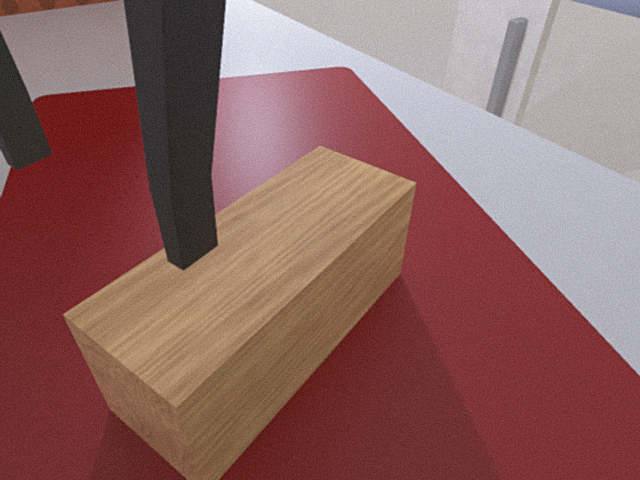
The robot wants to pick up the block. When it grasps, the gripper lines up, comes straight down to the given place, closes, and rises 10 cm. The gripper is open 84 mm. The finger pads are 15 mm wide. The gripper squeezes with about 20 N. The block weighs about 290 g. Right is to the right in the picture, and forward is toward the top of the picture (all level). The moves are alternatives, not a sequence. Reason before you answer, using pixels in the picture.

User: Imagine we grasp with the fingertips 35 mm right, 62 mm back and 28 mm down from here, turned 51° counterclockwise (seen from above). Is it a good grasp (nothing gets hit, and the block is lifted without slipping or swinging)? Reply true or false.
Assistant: Open fingertips: [16, 441] and [316, 375]
Their height above the table: 57 mm
Way in: clear.
The fingers overlap it by 3 mm from their tips.
They meet a corner or a slope.
That's too steep for friction to hold.
Answer: false

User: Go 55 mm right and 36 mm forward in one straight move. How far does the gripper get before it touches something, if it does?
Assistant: Path of the gripper's tip: [102, 200] to [268, 151]
Height above the table: 85 mm to 85 mm
Nothing is in the way.
Answer: All the way
